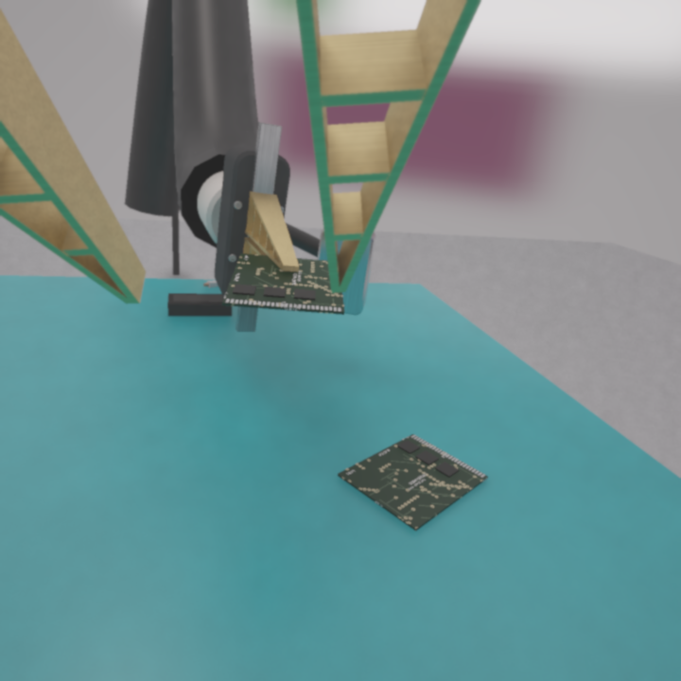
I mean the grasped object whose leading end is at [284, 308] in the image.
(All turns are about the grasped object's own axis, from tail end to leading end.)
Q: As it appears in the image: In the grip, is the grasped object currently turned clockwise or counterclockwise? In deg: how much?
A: 5 degrees counterclockwise
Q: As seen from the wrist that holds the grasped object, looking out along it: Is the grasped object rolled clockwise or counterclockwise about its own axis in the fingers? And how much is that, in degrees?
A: 5 degrees clockwise
